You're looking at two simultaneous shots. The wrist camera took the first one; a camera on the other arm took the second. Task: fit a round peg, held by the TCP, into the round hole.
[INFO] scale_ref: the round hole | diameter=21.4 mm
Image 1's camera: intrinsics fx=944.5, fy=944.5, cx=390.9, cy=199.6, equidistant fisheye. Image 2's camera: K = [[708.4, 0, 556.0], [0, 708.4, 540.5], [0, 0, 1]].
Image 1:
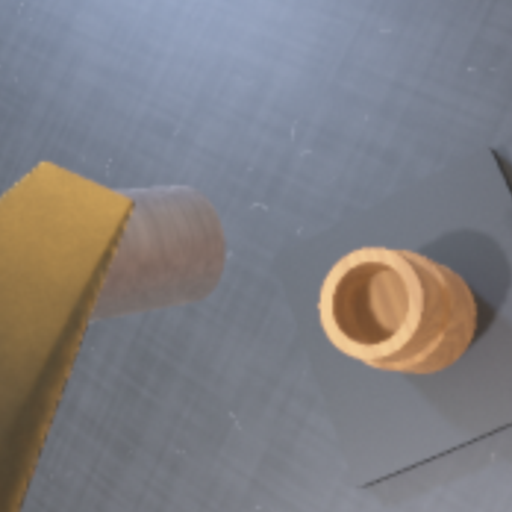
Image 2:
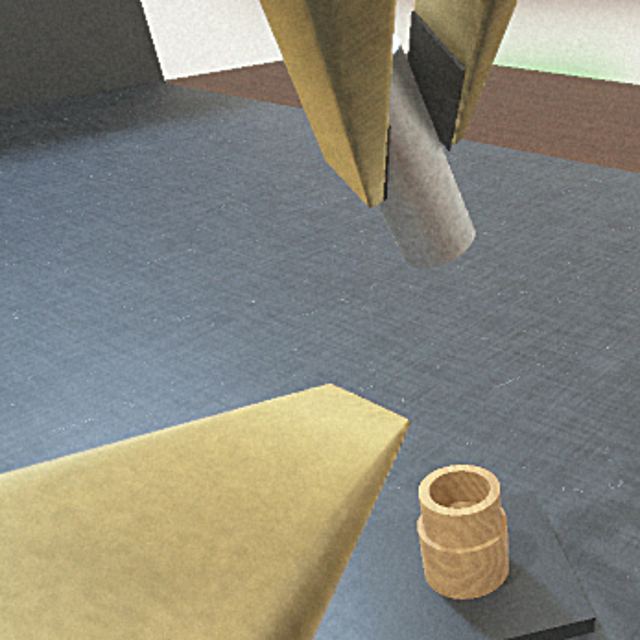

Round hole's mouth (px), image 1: [370, 303]
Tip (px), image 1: [185, 244]
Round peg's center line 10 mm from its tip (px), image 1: [140, 249]
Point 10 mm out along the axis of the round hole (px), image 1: [353, 298]
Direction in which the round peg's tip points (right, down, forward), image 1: [0.59, -0.07, 0.80]
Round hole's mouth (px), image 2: [459, 489]
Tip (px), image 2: [439, 243]
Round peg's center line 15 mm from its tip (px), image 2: [415, 191]
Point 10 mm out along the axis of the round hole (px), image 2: [457, 465]
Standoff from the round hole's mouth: 83.1 mm
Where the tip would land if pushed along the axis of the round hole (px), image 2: [461, 487]
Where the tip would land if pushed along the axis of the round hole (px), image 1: [372, 300]
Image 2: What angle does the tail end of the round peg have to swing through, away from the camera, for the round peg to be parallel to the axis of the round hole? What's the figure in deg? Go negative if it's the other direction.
11
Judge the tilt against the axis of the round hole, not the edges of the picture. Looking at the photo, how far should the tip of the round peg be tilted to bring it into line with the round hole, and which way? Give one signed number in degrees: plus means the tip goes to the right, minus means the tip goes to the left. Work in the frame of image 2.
-18°
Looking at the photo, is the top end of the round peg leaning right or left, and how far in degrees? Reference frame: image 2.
Left, 18°
